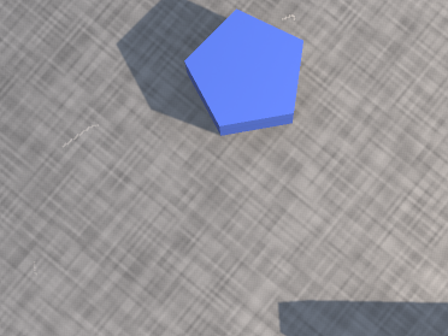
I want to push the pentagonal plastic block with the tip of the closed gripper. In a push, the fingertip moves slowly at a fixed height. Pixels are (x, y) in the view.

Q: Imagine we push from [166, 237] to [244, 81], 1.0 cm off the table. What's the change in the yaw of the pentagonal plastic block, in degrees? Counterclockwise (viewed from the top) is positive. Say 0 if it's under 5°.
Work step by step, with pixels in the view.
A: In the view, it goes mostly up.
The center of mass is at [247, 75].
The push's line passes through the center of mass.
Pushing up, through the center of mass, slides it with almost no turn.
Answer: 0
